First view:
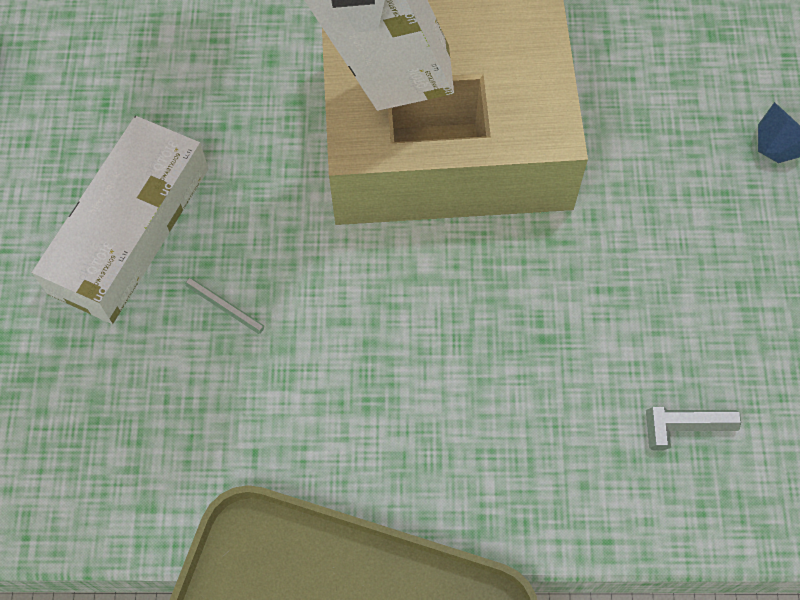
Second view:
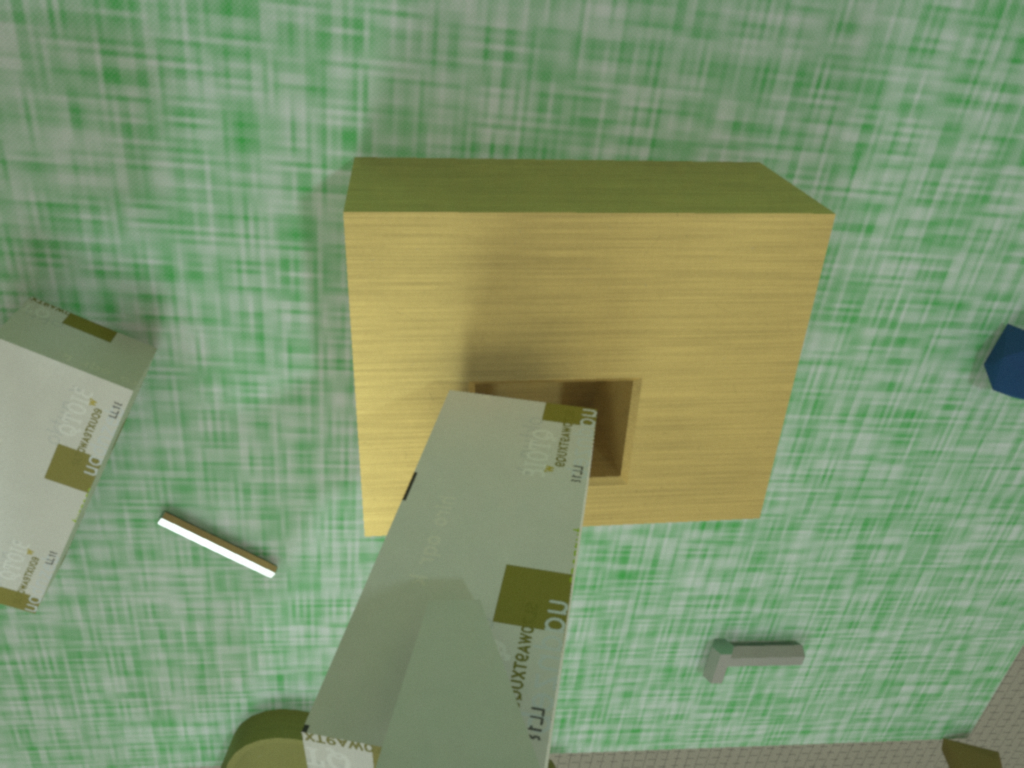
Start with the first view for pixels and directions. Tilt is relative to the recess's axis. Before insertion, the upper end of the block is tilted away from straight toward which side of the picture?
Left

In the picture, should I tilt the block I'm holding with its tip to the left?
Yes

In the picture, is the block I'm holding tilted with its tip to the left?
No

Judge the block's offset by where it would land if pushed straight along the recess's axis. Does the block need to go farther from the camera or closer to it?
Closer to the camera, by 6.0 mm.

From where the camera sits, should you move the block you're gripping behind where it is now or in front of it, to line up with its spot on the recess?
In front

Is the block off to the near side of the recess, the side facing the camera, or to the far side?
far

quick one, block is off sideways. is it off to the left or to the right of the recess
to the left

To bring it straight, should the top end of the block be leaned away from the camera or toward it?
Lean it 5 degrees away from the camera.
